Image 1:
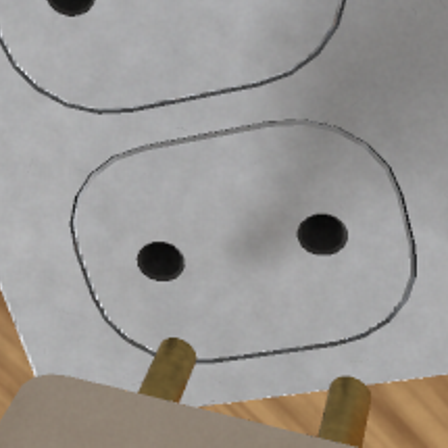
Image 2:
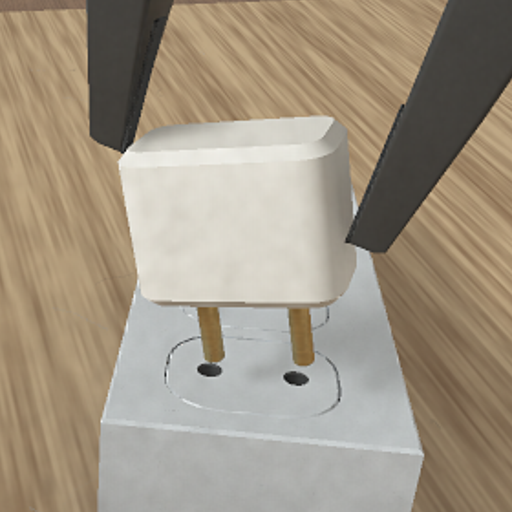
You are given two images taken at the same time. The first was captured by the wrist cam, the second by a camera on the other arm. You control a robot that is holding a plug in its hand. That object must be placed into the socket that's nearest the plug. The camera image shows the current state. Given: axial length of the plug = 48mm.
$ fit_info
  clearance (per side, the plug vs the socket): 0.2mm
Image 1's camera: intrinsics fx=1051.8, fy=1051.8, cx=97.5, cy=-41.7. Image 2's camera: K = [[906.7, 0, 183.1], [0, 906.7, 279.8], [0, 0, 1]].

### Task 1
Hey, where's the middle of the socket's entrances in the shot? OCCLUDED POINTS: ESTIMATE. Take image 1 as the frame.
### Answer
(240, 248)

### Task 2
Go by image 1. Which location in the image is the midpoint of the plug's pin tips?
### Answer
(262, 369)

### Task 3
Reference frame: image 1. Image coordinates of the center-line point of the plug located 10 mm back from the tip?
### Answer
(240, 437)

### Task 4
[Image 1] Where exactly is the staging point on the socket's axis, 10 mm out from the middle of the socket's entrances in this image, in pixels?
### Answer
(237, 305)

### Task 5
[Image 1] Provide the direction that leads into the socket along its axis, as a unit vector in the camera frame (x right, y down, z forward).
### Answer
[0.15, -0.35, 0.92]

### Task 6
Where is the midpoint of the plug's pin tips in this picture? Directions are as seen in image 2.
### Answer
(258, 360)

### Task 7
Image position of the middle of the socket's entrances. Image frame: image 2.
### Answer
(252, 374)

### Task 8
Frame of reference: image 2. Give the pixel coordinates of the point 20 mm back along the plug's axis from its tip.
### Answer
(247, 272)

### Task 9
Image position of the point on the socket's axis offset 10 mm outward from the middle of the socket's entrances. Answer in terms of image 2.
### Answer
(257, 334)

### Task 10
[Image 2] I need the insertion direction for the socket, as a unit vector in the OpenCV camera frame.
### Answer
[-0.07, 0.89, 0.45]

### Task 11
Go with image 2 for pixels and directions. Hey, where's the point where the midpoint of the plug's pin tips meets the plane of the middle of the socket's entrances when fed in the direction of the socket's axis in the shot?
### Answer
(254, 398)

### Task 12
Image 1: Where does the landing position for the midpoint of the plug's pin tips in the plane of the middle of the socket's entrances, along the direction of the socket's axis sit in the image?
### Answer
(262, 313)

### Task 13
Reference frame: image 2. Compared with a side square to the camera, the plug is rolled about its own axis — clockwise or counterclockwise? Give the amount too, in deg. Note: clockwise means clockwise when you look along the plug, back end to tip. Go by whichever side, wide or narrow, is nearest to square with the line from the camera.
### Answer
18° clockwise

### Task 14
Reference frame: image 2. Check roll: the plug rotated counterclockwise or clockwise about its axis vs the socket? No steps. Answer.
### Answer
Clockwise

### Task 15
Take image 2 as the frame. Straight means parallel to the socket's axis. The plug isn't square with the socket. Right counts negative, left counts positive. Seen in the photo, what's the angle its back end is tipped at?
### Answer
13°

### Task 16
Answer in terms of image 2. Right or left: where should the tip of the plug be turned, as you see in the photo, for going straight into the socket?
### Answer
left

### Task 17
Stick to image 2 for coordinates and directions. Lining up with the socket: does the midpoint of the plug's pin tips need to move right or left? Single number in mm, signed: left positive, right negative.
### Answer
1

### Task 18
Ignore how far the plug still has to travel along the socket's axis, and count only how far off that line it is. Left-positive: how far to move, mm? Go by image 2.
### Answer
1 mm

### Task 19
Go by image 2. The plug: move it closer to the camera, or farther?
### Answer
Farther

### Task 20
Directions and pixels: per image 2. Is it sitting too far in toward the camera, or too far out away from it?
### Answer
Too far in toward the camera

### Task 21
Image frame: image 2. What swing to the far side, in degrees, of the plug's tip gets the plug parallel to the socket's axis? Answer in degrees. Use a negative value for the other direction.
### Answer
2

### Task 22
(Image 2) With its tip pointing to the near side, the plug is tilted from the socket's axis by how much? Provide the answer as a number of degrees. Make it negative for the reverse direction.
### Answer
2

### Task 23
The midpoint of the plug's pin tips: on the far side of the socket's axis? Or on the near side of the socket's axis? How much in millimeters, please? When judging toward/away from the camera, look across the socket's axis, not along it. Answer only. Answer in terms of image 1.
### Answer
9 mm to the far side

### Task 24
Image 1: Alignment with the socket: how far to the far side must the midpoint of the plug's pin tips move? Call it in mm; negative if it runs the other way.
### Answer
-9
